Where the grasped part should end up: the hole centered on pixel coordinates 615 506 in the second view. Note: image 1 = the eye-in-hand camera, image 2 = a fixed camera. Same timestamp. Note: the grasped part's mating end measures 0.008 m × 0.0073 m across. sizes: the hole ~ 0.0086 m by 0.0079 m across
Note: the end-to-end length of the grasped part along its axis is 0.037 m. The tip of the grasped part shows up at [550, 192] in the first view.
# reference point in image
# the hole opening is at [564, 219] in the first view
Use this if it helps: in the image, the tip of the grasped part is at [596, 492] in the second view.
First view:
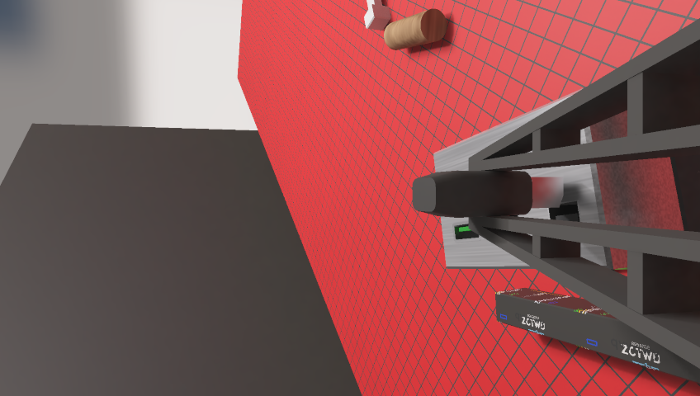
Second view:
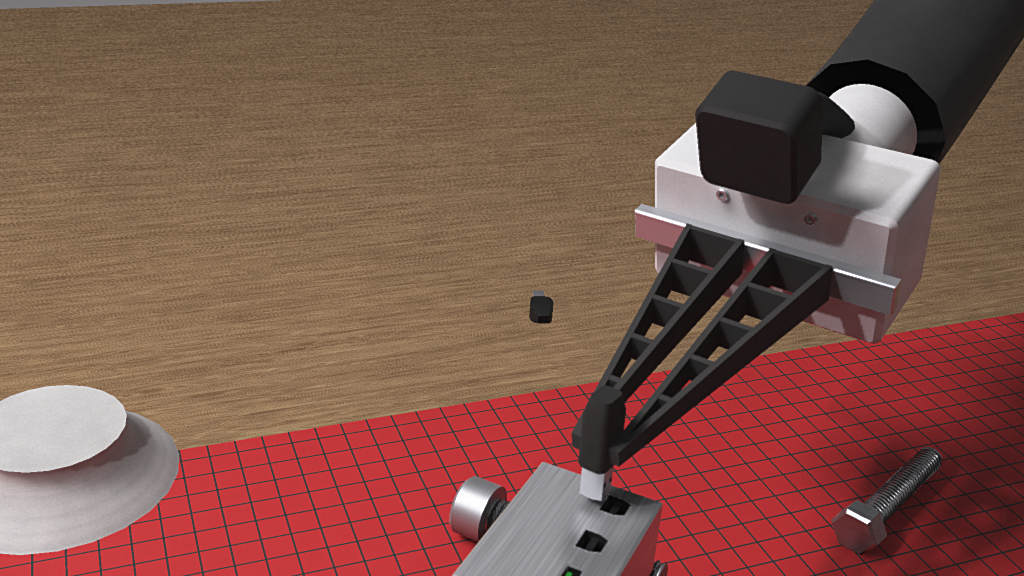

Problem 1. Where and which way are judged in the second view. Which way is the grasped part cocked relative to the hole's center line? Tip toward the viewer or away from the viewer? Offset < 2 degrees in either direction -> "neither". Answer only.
neither

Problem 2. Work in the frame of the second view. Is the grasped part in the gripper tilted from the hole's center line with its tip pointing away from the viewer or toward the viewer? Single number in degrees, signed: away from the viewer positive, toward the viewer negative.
0

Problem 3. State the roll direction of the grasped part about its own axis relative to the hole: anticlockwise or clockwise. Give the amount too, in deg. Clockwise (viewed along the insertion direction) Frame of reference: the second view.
clockwise, 9 degrees

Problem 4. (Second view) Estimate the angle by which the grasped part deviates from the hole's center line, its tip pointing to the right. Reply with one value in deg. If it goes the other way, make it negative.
1

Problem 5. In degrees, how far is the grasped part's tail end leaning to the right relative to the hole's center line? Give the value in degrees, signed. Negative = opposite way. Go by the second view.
-1

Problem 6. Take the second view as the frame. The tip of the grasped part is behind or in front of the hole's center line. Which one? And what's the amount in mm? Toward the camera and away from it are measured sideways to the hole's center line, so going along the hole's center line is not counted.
behind, 1.7 mm

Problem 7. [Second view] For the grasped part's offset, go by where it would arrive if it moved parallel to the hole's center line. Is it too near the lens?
No
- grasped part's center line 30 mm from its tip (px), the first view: [449, 194]
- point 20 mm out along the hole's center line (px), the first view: [501, 223]
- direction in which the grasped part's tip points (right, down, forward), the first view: [0.92, -0.01, 0.39]
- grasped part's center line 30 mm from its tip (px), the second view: [604, 413]
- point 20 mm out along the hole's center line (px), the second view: [622, 454]
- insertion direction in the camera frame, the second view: [-0.06, 0.88, 0.47]
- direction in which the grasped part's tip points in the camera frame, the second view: [-0.05, 0.88, 0.47]
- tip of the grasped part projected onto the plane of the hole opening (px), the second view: [595, 499]
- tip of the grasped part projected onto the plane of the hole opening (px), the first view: [559, 191]

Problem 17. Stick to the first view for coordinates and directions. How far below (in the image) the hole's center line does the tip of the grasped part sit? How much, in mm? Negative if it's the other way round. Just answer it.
-6.8

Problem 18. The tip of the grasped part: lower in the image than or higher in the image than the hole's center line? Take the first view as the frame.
higher
